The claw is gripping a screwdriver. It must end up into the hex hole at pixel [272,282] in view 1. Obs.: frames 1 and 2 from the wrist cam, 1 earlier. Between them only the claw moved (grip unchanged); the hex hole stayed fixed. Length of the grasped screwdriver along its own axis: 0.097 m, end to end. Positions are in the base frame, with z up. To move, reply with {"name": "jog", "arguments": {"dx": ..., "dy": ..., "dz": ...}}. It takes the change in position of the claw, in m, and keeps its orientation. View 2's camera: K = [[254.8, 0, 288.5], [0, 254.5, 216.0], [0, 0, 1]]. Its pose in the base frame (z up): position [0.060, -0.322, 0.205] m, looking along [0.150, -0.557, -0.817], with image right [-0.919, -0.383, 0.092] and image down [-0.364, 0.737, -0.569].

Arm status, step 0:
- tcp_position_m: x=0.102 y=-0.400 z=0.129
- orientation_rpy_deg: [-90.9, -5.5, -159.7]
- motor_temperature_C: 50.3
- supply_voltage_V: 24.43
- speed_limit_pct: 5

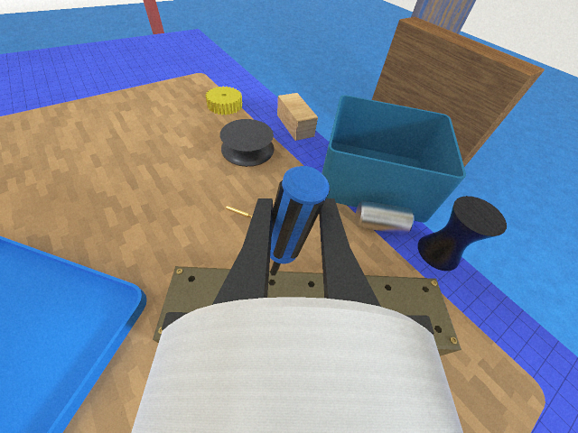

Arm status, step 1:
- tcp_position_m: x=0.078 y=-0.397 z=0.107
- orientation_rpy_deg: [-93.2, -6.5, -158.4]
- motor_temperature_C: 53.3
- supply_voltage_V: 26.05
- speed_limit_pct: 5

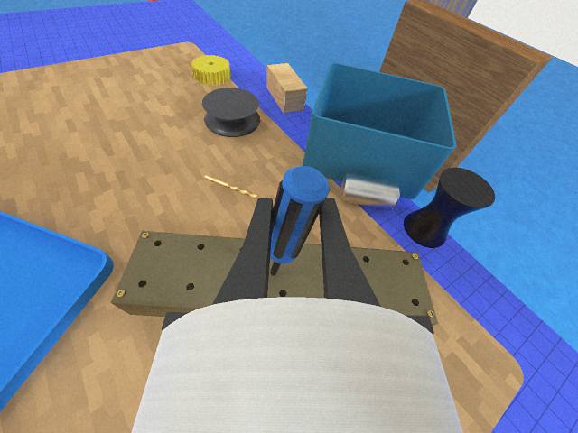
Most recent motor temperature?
53.3 C
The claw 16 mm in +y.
{"name": "jog", "arguments": {"dx": 0.000, "dy": 0.016, "dz": 0.000}}
